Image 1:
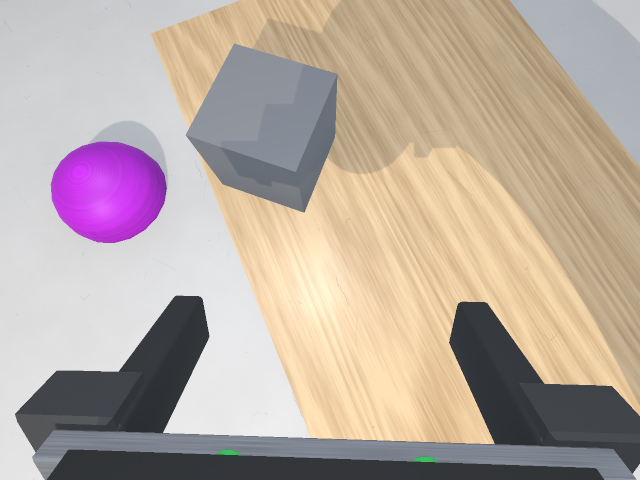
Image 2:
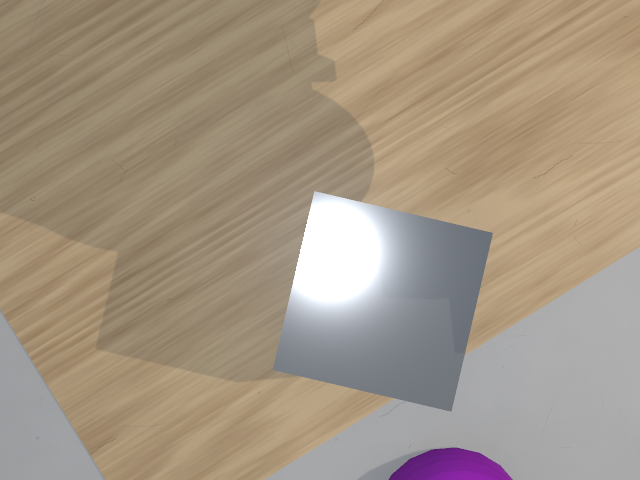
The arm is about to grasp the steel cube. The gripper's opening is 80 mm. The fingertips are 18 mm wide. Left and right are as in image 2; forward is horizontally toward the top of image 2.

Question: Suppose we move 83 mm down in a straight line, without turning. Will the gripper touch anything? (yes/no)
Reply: no
